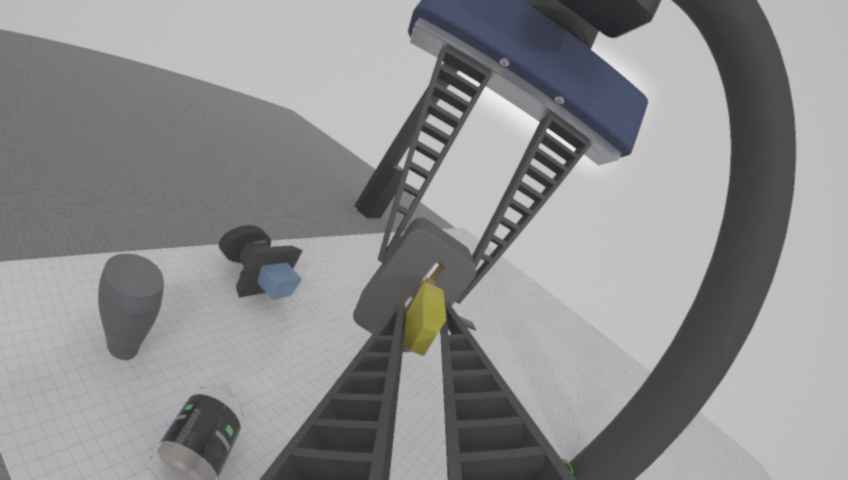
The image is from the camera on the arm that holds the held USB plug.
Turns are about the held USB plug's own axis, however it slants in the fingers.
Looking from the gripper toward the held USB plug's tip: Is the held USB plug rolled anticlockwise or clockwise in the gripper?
clockwise
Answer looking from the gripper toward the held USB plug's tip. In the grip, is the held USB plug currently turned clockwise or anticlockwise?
clockwise
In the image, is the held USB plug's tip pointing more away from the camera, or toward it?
away
